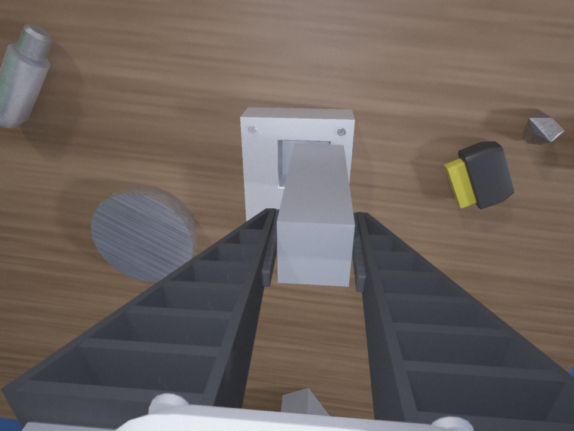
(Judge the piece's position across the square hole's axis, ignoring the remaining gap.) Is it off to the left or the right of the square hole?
right
